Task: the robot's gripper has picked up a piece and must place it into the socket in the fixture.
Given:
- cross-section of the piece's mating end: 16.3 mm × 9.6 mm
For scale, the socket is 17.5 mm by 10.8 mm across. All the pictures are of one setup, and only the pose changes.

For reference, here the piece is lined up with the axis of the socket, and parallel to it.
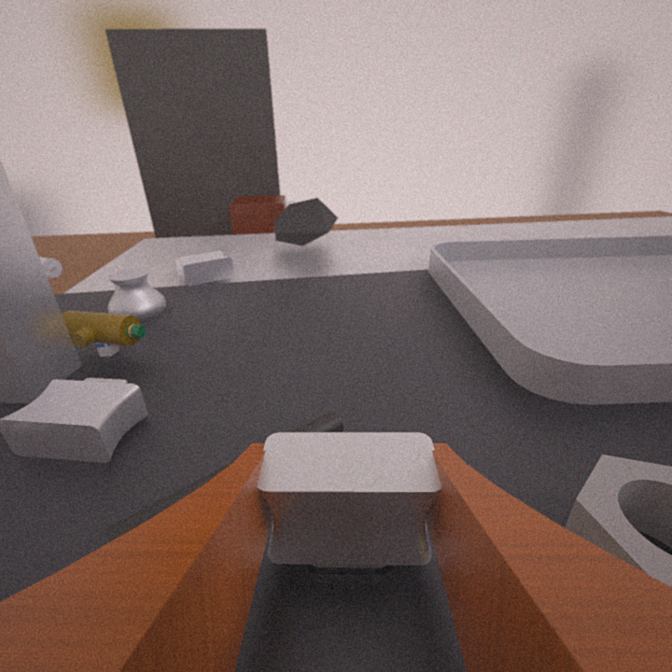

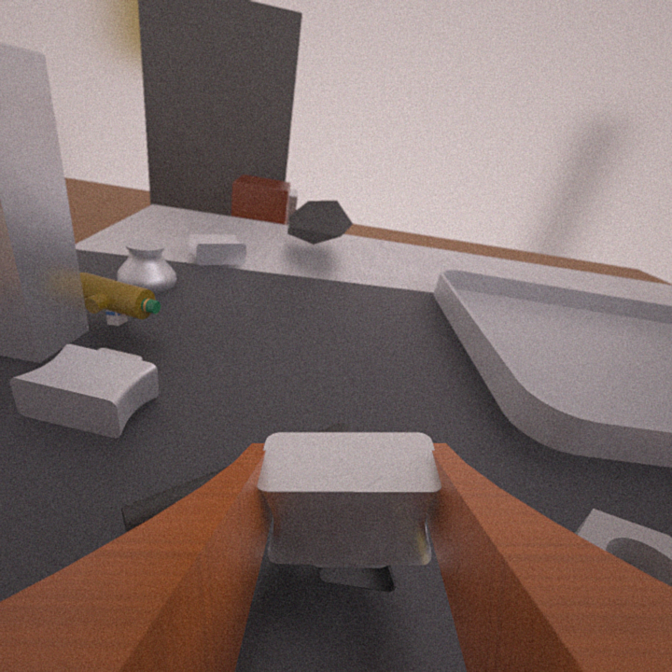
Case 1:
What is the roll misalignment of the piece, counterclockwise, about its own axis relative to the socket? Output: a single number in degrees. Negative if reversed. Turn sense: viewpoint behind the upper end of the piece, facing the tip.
2

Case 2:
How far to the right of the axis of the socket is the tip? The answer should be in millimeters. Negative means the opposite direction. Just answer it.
-2.7
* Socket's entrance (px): (357, 561)
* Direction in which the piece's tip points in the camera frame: [0.02, 0.88, 0.47]
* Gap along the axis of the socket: 7.1 mm
